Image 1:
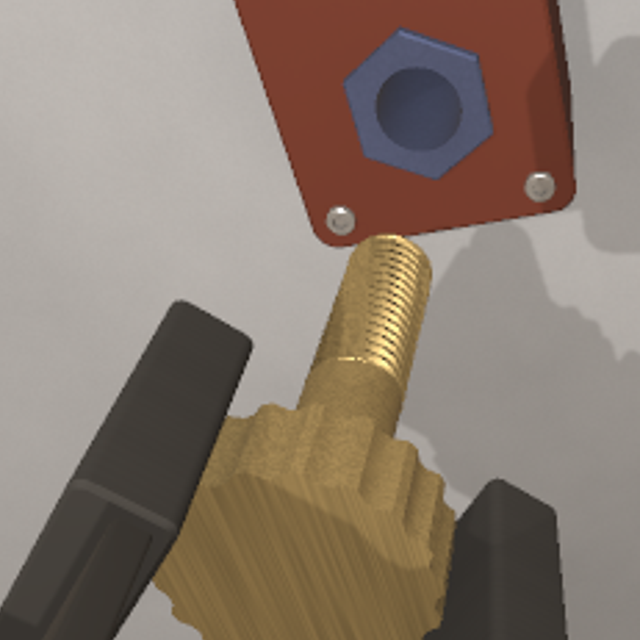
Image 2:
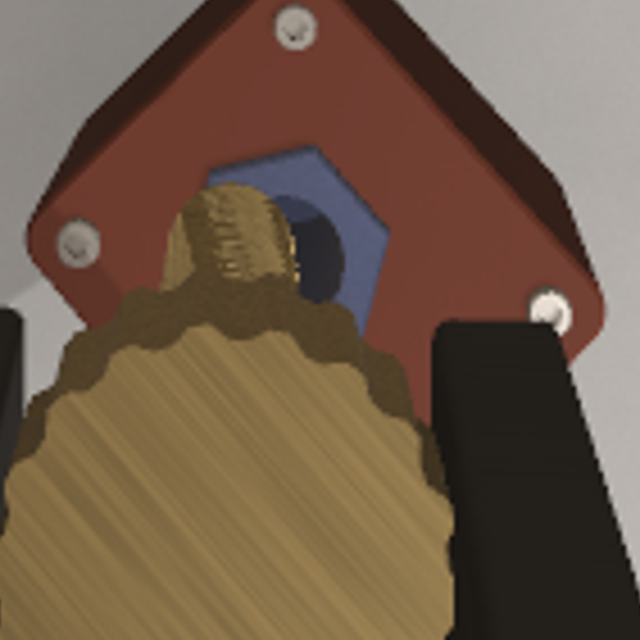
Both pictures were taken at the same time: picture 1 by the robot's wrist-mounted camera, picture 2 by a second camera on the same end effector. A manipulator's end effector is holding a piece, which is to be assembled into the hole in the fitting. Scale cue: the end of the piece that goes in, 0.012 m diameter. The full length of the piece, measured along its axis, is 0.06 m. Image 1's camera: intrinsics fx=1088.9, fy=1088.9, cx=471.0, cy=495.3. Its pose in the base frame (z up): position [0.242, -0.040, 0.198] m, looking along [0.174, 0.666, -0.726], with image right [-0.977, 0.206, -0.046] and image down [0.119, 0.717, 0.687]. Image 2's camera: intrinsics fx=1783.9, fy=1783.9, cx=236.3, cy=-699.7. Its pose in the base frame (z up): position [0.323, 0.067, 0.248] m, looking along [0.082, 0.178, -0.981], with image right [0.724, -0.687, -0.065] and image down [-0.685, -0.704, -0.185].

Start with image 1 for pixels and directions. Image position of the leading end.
(391, 270)
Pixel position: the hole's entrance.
(418, 110)
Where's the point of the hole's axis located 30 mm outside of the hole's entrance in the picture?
(399, 210)
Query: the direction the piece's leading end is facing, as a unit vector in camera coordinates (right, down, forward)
[0.10, -0.66, 0.75]
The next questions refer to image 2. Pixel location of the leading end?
(230, 247)
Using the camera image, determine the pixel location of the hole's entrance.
(284, 260)
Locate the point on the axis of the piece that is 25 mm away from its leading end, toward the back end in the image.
(228, 354)
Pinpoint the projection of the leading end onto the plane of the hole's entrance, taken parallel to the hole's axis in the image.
(248, 161)
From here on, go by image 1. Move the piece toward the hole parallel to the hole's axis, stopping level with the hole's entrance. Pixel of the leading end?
(408, 175)
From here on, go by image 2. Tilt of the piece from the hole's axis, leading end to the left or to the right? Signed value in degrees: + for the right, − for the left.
-3
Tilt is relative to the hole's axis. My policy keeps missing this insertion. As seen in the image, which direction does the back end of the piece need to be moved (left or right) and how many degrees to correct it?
Left, 3 degrees
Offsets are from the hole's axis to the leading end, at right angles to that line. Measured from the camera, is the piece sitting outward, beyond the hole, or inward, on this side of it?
Inward
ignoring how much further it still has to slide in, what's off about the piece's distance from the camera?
it's too close
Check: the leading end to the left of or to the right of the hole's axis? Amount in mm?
5.4 mm left
